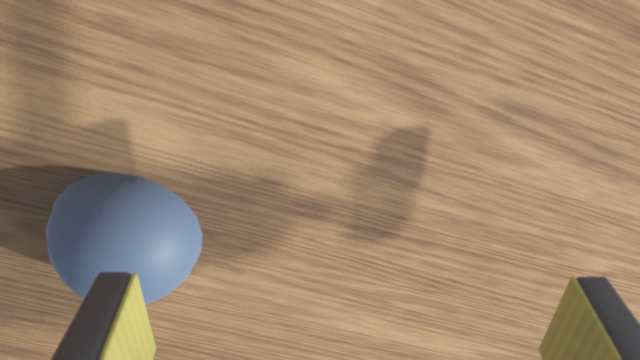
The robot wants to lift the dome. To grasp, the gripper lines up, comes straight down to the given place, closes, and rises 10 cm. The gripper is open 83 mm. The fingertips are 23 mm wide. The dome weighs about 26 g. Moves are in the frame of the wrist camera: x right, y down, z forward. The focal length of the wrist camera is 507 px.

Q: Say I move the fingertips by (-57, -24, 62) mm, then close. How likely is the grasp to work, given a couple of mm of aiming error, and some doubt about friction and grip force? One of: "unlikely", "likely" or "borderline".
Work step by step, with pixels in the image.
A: Open fingertips: (35, 188) and (292, 191)
Their height above the table: 12 mm
Way in: clear.
The fingers overlap it by 8 mm from their tips.
They only catch its edge, so the first finger pushes it aside.
Answer: unlikely

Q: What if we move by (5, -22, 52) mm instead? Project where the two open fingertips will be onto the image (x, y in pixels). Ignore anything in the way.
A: (222, 195) and (493, 199)

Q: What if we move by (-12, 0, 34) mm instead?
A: (147, 279) and (454, 282)

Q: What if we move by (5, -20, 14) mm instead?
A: (191, 208) and (547, 212)

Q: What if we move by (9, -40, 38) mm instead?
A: (227, 130) and (523, 135)

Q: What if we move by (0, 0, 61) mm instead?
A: (211, 263) and (467, 265)
